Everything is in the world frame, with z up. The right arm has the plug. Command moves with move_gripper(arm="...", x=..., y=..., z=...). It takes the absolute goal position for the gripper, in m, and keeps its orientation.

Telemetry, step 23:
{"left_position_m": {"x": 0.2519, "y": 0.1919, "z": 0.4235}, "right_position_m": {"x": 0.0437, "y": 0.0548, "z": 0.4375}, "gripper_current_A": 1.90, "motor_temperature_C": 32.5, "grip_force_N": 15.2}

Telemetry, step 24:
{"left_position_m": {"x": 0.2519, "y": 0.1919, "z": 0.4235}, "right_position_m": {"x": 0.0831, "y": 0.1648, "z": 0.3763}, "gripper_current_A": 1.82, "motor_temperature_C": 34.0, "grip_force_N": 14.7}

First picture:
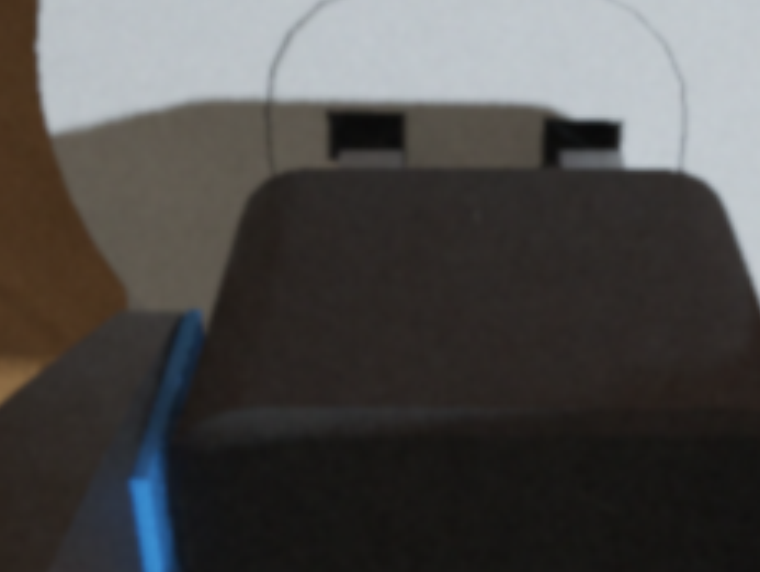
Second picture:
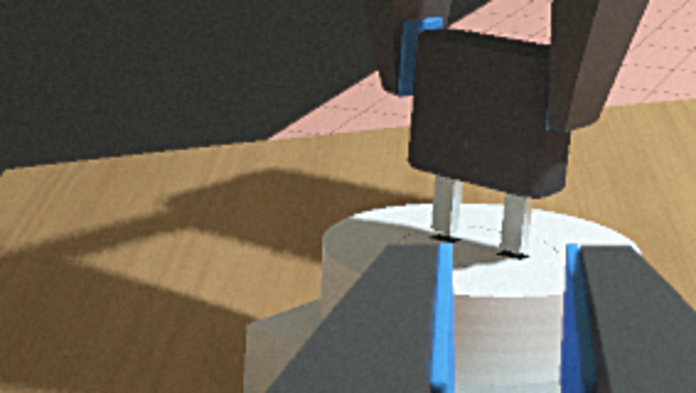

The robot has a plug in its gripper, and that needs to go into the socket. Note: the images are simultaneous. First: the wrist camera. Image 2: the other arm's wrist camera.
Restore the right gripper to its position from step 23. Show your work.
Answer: Now at {"x": 0.0831, "y": 0.1648, "z": 0.3763}
Move by {"x": -0.0394, "y": -0.1100, "z": 0.0612}
x: 0.0831 - 0.0394 = 0.0437
y: 0.1648 - 0.1100 = 0.0548
z: 0.3763 + 0.0612 = 0.4375
Answer: move_gripper(arm="right", x=0.0437, y=0.0548, z=0.4375)
